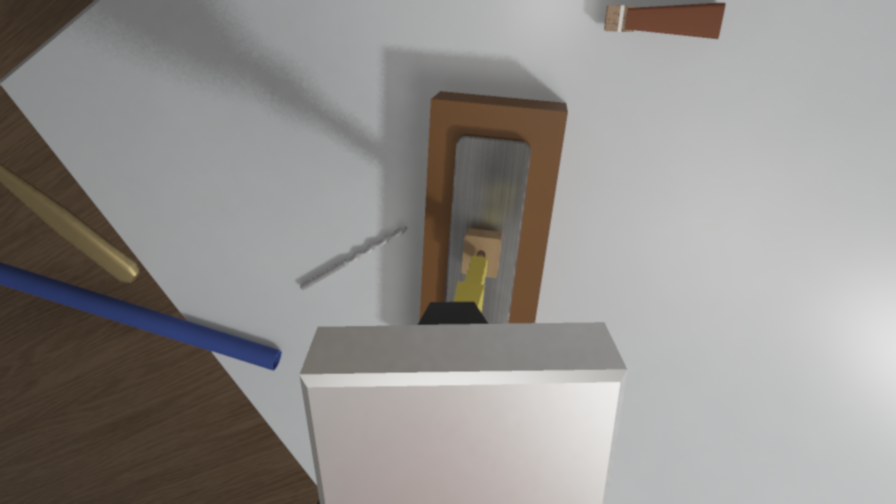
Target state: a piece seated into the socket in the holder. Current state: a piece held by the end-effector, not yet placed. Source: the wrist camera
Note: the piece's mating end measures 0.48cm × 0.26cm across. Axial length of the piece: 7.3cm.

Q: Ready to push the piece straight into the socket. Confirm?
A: Yes. It's lined up and straight, so push it straight in.
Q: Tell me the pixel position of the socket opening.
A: (480, 257)
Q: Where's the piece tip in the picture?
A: (480, 260)
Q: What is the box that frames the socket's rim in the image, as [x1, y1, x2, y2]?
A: [476, 250, 485, 263]
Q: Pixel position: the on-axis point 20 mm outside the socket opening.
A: (474, 281)
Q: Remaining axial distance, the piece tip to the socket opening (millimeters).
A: 3 mm
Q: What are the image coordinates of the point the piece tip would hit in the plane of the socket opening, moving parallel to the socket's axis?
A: (481, 257)
